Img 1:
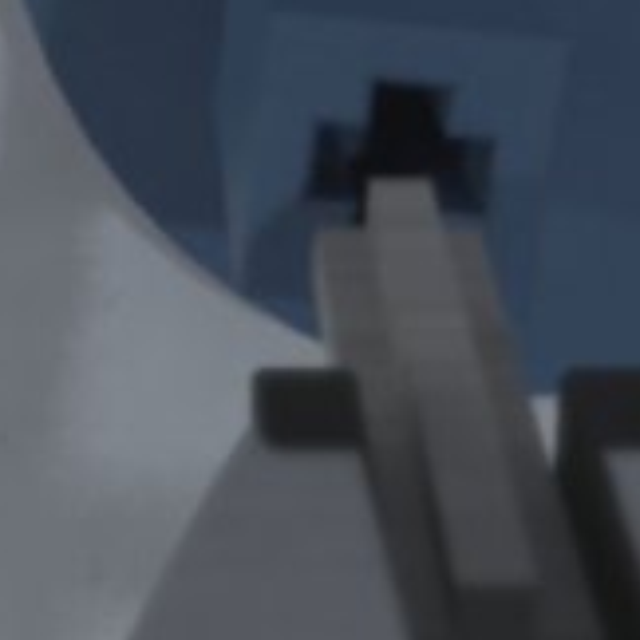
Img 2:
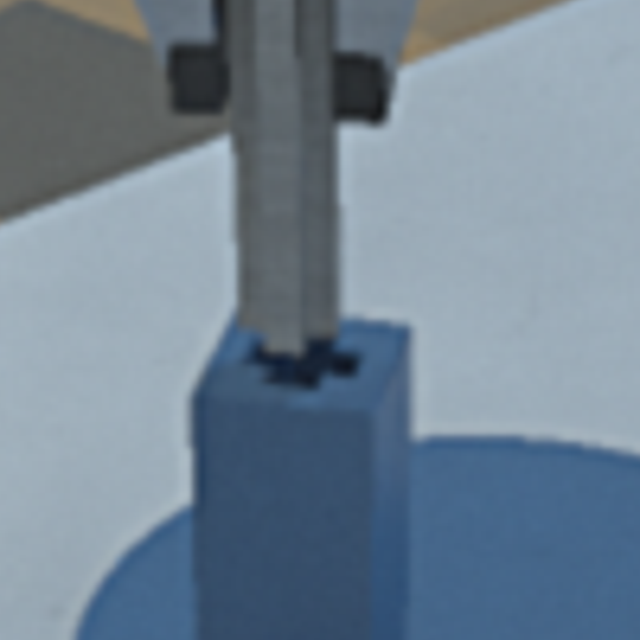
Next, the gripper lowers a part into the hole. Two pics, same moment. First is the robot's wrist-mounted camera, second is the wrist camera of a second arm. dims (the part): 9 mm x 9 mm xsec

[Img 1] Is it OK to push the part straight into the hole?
Not yet. Tilt the part's tail end 2° right and 7° to the near side, pivoting on its tip. Roll it 6° clockwise, as seen from its tail end. Move the part 1.8 mm right and 2.6 mm to the near side. Then guide it straight in.
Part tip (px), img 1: (396,253)
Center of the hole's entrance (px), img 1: (402,173)
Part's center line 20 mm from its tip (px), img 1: (438,443)
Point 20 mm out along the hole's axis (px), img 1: (445,296)
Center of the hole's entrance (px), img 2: (303,356)
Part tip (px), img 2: (290,322)
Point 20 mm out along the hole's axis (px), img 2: (303,161)
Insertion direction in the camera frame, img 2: [-0.02, 0.84, 0.55]
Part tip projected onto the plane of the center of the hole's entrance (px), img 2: (290,372)
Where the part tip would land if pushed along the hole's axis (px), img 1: (386,222)
